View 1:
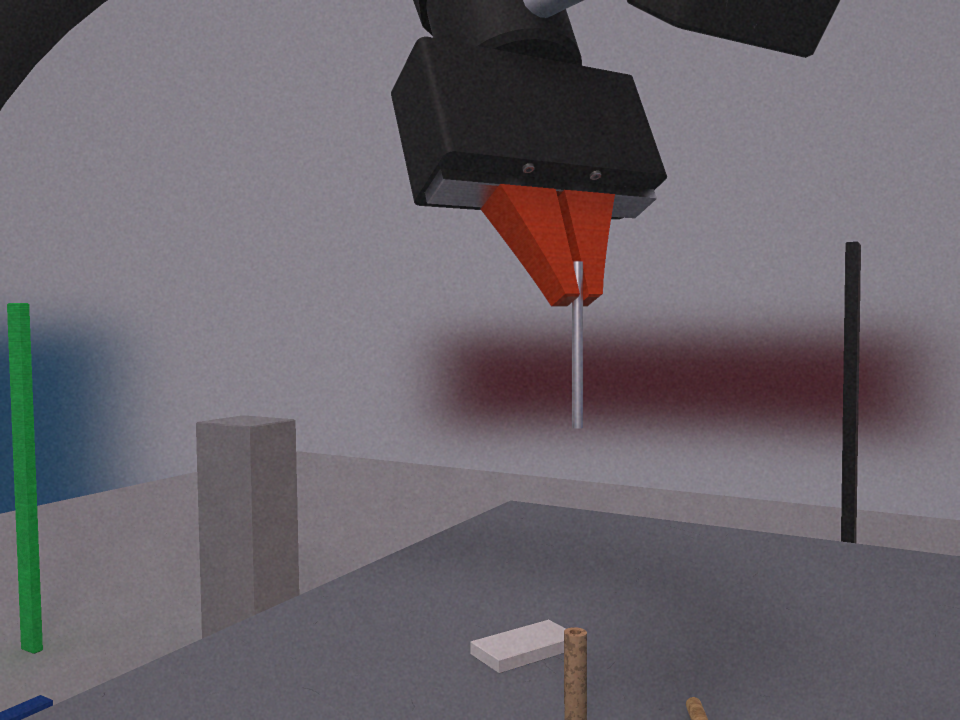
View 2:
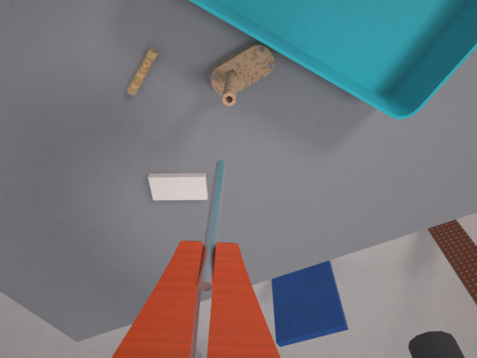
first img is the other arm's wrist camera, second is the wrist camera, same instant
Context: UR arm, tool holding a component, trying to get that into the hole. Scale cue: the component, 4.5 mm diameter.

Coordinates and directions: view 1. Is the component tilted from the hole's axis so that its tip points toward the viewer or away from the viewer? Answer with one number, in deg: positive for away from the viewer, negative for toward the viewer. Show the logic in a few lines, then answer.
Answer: If it were straight, the component would be seen about 82° from end-on
It's seen about 82° from end-on
Its rear end leans 82 - 82 = 0°
=> 0
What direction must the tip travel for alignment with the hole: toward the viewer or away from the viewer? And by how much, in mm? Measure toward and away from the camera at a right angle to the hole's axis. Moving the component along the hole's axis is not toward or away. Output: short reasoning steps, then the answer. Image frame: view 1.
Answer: View 1: tip at [577, 427], hole at [575, 632]
View 2: tip at [220, 164], hole at [229, 99]
Let g be the gap along the axis, d the offset away from view 1's camera, and s the offset to the right in view 1
s ≈ 1.2 mm
In view 1 it looks 79.7 mm out along the axis: 0.92 g + 0.38 d = 79.7
In view 2 it looks 29.7 mm out along the axis: 0.36 g + 0.8 d - 0.47 s = 29.7
Solving: g = 87.2 mm, d = -1.4 mm
=> away, 1.4 mm
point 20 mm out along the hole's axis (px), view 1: [575, 585]
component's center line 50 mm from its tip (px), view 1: [577, 306]
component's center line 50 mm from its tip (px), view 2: [210, 241]
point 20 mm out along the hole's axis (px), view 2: [227, 111]
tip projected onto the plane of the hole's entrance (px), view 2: [229, 96]
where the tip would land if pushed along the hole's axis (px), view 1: [578, 633]
